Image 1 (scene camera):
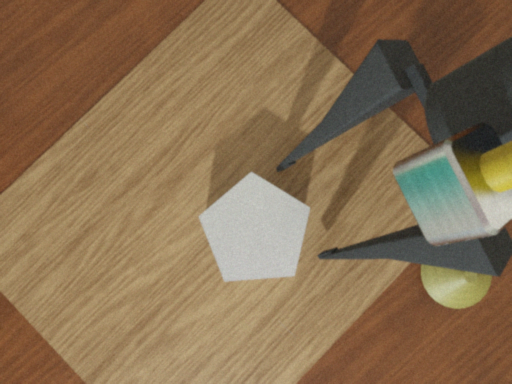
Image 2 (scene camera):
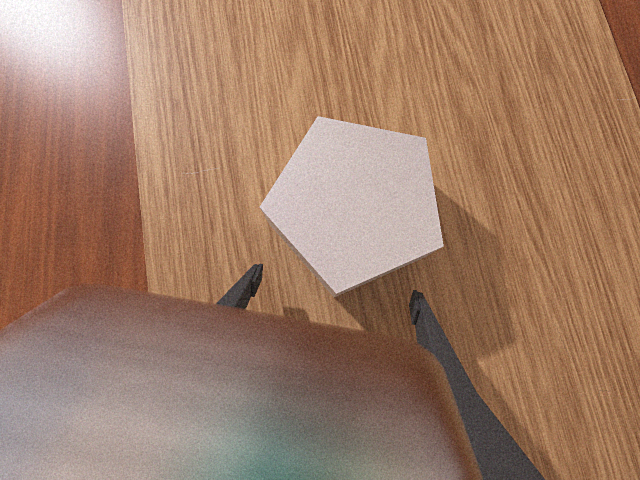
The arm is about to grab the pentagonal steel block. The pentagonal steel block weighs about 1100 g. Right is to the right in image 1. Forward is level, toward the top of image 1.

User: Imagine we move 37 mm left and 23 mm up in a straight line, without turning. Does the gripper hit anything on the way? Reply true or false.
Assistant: true
